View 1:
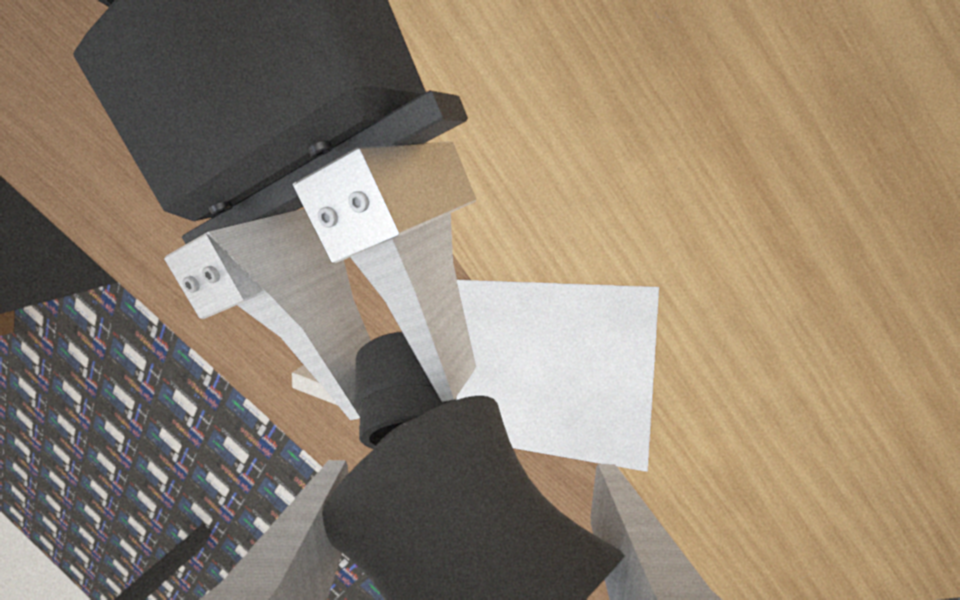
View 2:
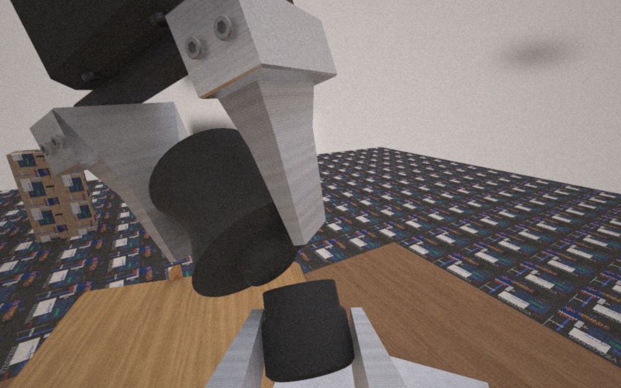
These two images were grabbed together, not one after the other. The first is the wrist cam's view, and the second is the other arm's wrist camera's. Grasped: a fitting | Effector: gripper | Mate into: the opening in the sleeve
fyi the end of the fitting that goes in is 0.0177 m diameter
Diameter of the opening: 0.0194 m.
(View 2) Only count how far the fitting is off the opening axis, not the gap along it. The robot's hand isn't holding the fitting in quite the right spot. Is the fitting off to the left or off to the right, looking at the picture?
It's off to the left.
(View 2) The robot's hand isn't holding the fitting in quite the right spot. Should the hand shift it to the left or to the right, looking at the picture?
It should shift it to the right.
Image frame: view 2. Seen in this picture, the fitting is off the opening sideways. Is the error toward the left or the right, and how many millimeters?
Toward the left, 7 mm
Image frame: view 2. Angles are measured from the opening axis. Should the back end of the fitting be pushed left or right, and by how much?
Right, 26°
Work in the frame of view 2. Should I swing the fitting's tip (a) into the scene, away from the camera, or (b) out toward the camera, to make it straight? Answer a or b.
a
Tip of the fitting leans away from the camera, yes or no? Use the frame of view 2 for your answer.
No
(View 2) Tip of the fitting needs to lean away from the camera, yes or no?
Yes
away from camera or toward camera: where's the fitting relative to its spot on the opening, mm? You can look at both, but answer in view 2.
toward camera, 10 mm
